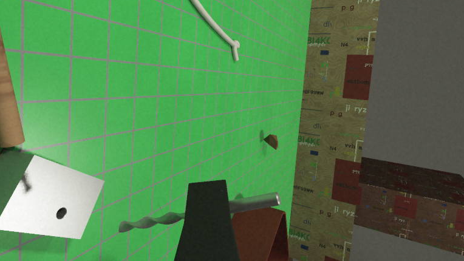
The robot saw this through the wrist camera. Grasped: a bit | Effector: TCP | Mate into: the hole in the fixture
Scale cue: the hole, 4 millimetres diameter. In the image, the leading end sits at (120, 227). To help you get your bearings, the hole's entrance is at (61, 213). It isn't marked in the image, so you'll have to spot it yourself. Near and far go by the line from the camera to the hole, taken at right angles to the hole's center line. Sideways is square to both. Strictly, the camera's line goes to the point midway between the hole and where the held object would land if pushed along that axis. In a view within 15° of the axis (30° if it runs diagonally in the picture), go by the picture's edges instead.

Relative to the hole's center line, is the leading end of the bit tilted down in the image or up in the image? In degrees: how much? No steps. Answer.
18.9 degrees down
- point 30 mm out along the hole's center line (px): (119, 231)
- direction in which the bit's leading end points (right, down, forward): [-0.91, 0.28, 0.30]
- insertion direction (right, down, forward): [-0.90, -0.02, 0.43]
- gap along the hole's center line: 29.9 mm
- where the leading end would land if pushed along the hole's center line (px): (63, 209)
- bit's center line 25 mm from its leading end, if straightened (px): (182, 245)
